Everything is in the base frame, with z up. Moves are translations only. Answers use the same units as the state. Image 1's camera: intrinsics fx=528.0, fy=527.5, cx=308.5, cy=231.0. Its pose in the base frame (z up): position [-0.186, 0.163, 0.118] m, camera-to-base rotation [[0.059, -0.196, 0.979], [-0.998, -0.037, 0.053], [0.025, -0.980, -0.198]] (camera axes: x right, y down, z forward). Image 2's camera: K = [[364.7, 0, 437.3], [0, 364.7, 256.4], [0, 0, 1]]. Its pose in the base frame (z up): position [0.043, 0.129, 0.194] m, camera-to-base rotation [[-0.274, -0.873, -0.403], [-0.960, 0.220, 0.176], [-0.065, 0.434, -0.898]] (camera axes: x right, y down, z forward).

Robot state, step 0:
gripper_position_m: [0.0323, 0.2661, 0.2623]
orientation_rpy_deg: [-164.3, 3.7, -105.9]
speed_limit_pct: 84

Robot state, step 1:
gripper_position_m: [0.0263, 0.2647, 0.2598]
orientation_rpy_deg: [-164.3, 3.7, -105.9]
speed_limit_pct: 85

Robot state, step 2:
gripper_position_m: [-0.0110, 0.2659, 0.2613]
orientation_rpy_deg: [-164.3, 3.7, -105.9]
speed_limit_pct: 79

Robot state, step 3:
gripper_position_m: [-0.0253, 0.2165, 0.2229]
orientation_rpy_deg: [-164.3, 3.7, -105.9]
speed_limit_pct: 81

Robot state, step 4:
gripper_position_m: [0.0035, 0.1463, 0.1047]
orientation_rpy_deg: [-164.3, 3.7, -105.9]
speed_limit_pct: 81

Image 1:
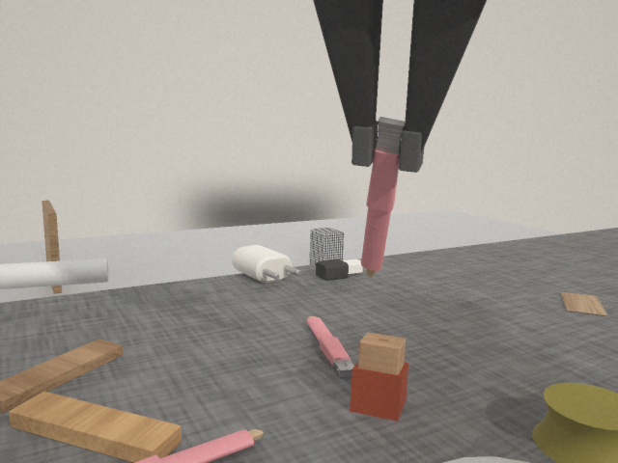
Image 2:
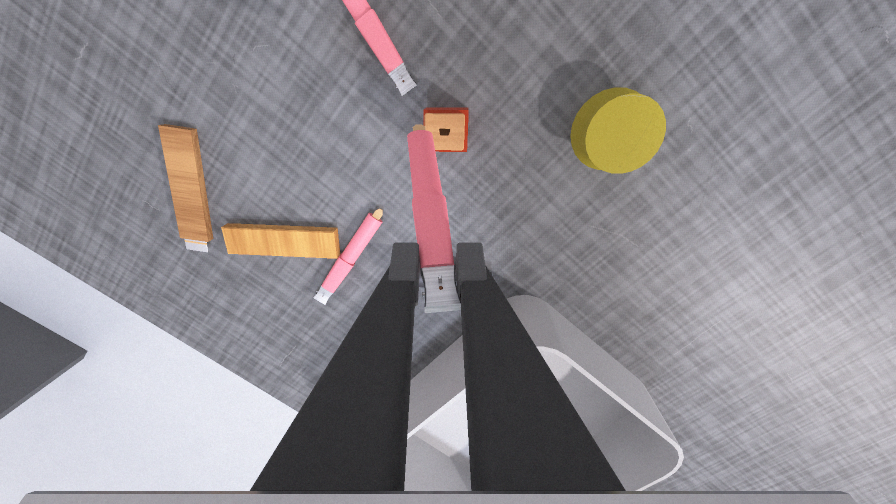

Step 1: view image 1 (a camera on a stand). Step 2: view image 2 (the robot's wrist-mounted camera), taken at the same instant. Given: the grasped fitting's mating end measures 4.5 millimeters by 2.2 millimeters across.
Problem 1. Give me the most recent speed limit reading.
81%

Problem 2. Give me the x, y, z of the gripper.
[0.0035, 0.1463, 0.1047]

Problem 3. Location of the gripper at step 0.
[0.0323, 0.2661, 0.2623]

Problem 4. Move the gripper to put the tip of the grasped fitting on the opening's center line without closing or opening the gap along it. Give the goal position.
[-0.0015, 0.1392, 0.1050]
